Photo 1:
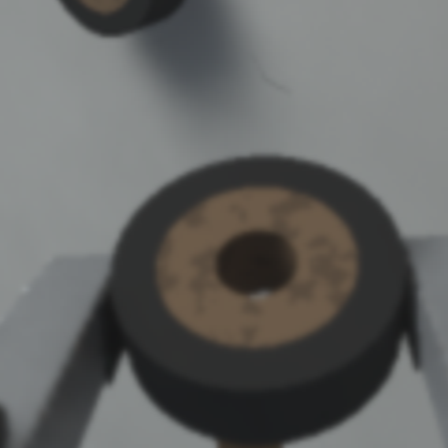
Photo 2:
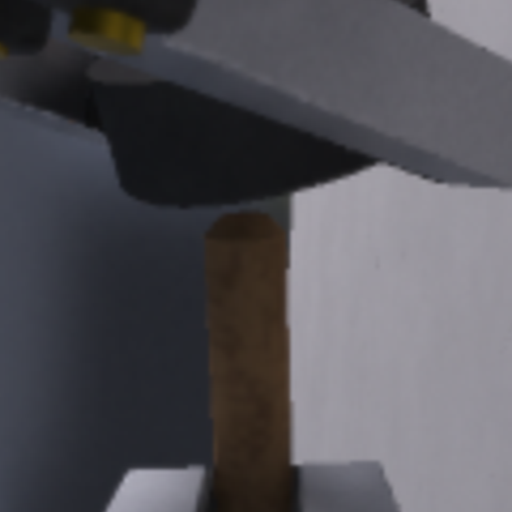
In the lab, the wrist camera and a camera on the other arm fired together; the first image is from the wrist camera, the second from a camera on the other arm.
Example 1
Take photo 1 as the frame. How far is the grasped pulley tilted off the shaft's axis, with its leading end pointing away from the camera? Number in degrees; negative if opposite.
13.7

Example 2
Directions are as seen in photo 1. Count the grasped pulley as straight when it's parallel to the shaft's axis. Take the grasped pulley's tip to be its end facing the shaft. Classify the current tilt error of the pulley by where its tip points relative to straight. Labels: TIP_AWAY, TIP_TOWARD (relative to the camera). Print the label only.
TIP_AWAY

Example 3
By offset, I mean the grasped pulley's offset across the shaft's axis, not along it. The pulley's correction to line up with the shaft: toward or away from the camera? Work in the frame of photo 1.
Toward

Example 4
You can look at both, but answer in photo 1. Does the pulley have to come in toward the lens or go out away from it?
in

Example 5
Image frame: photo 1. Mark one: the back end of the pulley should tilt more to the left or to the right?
right

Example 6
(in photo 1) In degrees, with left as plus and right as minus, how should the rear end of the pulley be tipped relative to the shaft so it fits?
-2.3°

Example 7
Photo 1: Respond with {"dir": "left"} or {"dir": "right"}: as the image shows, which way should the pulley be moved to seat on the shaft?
{"dir": "left"}

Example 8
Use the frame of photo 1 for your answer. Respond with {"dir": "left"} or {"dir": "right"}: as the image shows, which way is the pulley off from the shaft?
{"dir": "right"}
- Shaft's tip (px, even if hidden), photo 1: (245, 386)
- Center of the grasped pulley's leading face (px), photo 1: (263, 325)
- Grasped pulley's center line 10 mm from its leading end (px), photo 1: (258, 277)
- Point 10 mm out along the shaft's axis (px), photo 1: (242, 326)
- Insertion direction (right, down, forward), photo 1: [0.05, 0.83, 0.56]
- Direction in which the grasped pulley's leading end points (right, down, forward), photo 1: [0.09, 0.67, 0.74]
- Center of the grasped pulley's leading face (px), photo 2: (281, 147)
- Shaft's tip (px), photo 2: (244, 216)
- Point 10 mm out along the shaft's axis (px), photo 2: (240, 122)
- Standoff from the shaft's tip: 7.1 mm
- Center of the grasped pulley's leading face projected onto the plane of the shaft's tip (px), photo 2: (283, 213)
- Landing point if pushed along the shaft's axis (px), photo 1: (265, 367)

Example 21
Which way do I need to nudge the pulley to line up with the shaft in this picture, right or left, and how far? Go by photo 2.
Left, 4.2 mm
